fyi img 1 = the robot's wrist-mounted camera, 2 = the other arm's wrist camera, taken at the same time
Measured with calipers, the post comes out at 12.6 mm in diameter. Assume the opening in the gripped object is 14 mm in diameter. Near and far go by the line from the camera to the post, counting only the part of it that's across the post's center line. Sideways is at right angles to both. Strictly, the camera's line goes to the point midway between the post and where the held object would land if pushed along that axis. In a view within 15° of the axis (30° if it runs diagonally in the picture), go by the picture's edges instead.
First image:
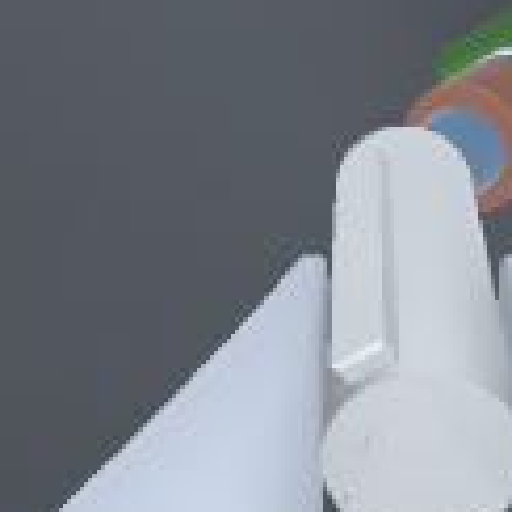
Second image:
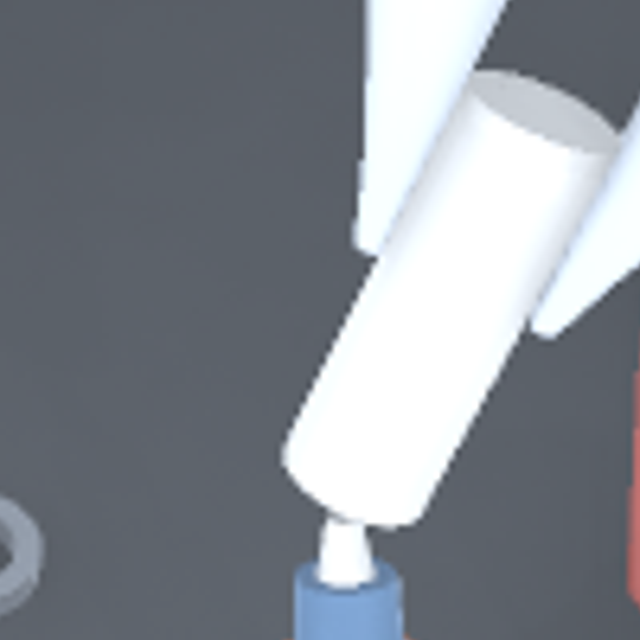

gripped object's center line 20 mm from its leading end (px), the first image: (410, 277)
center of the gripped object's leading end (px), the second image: (351, 481)
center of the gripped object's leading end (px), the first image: (403, 188)
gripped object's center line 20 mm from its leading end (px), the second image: (428, 332)
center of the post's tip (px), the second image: (343, 517)
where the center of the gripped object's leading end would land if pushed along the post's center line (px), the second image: (353, 513)
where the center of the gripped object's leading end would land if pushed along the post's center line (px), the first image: (416, 178)
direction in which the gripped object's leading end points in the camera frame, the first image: [0.00, -0.32, 0.95]
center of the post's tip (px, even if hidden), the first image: (410, 188)
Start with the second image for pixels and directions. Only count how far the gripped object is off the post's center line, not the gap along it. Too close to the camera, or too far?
Too far.
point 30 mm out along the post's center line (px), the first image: (284, 282)
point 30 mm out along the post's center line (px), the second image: (332, 253)
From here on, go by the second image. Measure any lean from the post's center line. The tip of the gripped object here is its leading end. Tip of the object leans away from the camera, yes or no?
Yes
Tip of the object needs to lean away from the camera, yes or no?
No
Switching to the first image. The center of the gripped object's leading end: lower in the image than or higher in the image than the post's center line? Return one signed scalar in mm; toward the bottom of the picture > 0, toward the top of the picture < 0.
-1
